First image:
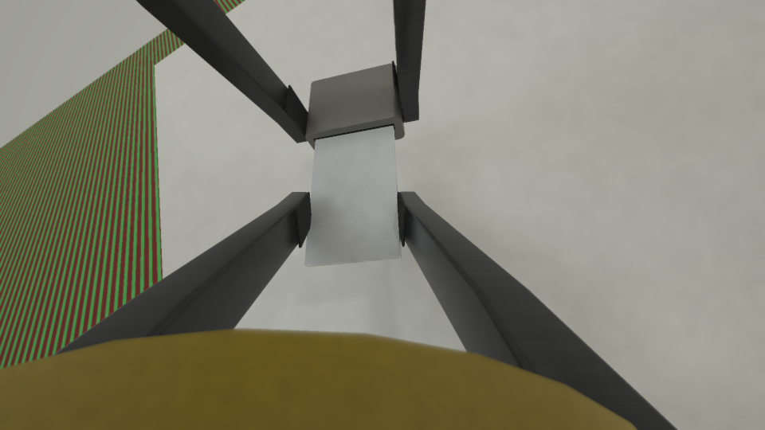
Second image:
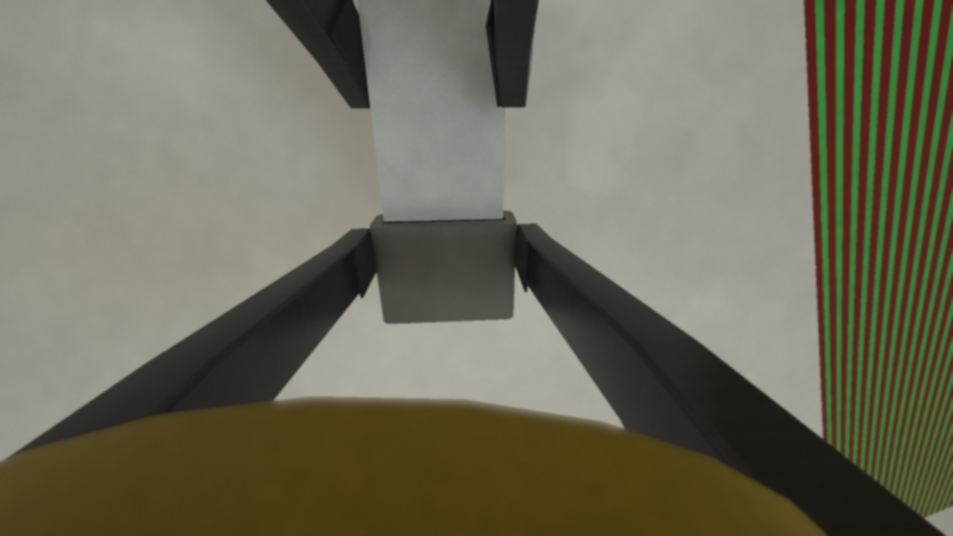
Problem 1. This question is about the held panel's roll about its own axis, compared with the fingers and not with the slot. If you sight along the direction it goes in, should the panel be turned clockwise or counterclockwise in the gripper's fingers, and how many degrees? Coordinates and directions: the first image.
Clockwise, 15.7 degrees

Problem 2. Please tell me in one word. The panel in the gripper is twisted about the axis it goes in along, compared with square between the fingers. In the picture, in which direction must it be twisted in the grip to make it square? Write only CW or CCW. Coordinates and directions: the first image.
CW
